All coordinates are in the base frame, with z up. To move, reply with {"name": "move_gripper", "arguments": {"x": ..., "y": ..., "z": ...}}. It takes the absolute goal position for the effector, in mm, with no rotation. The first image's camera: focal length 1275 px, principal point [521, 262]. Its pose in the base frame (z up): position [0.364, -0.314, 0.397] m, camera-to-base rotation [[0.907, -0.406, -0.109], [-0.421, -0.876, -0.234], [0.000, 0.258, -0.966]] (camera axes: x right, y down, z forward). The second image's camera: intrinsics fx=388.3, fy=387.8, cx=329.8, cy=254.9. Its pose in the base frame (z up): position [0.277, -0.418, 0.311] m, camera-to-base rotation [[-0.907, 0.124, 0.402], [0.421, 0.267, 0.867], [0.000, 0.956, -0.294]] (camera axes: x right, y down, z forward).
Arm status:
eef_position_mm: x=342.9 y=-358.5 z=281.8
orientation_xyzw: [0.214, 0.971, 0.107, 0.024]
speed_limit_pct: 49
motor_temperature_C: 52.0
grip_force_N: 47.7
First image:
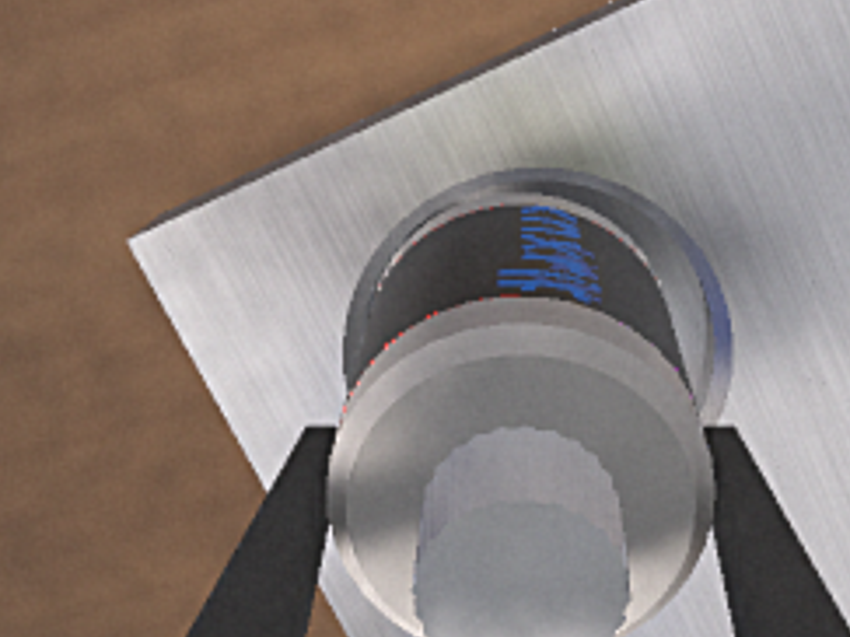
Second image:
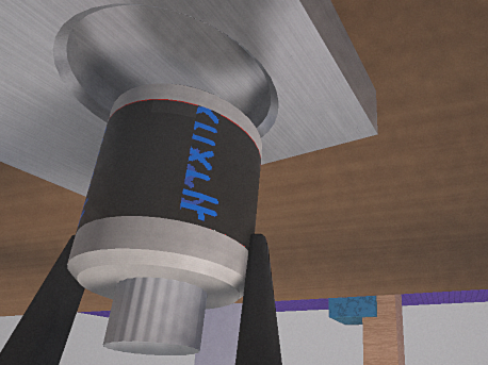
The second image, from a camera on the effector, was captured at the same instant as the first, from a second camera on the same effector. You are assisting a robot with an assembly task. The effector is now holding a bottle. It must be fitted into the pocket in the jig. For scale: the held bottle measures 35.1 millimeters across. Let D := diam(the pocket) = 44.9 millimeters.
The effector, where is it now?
x=342.9 y=-358.5 z=281.8
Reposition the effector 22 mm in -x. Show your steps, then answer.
Now at x=342.9 y=-358.5 z=281.8
Move by x=-22.0 y=0.0 z=0.0
x: 342.9 - 22.0 = 320.9
y: -358.5 + 0.0 = -358.5
z: 281.8 + 0.0 = 281.8
=> {"name": "move_gripper", "arguments": {"x": 320.9, "y": -358.5, "z": 281.8}}
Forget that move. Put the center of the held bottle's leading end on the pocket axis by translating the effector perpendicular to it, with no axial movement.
{"name": "move_gripper", "arguments": {"x": 342.5, "y": -364.9, "z": 281.8}}
